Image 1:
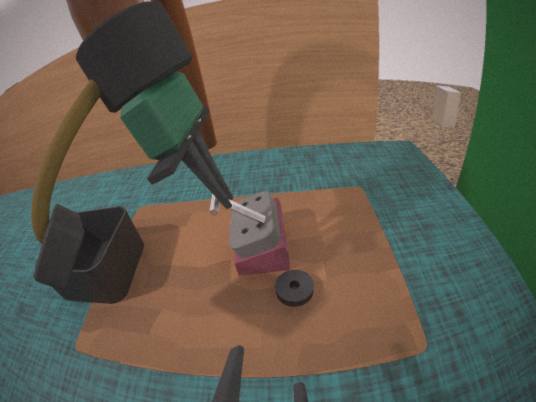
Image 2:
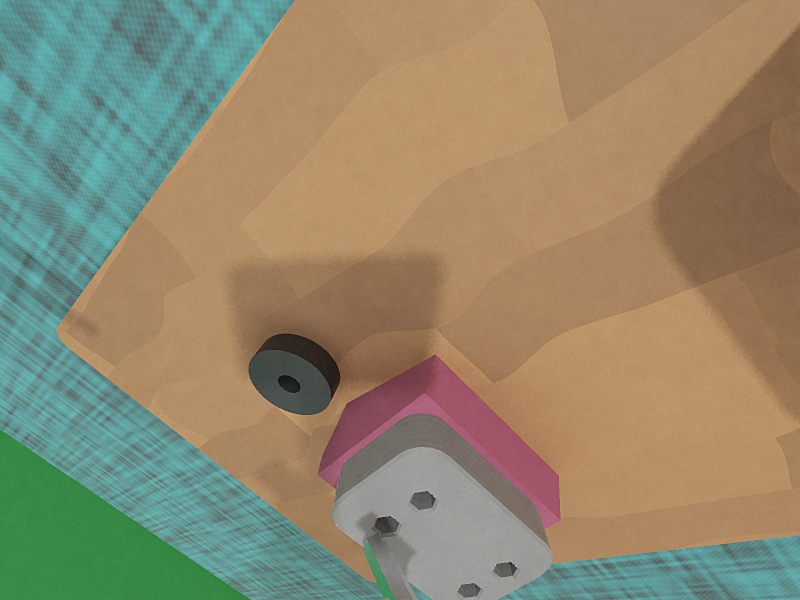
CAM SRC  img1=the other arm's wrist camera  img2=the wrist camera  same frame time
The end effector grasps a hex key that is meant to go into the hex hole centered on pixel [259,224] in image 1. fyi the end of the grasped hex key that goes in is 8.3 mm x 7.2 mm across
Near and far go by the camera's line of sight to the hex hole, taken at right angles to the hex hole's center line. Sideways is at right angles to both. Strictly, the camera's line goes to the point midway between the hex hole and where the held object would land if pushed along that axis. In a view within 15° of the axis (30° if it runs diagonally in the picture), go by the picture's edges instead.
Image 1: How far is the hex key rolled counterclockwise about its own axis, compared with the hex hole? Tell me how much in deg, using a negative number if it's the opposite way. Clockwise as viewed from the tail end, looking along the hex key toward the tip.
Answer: -3
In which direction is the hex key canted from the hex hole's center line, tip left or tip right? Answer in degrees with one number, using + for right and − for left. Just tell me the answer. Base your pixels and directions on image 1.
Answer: 29
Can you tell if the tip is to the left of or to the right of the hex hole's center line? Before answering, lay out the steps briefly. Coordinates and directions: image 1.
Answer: Tip at (263, 219), hex hole at (259, 224)
Gap along the axis ≈ 3.3 mm
Pushed straight in, it lands at (265, 222)
Its miss has a component of 6.1 px right
Scale that way ≈ 1.0 px/mm
Offset = 6.1 / 1.0 = 6.1 mm
=> right
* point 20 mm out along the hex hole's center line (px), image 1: (250, 210)
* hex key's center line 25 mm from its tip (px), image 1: (242, 210)
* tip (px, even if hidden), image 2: (374, 544)
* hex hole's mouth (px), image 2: (386, 527)
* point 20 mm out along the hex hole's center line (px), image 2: (383, 583)
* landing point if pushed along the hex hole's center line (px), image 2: (374, 536)
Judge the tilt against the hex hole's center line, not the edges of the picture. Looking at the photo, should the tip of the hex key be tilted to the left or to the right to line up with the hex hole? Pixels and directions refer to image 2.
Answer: To the right.
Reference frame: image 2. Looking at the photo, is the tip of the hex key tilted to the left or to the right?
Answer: To the left.
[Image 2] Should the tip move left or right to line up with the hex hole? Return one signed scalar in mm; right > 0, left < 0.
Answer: 3.9
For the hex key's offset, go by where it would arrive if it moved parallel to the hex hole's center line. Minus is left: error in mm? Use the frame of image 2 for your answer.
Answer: -3.9 mm
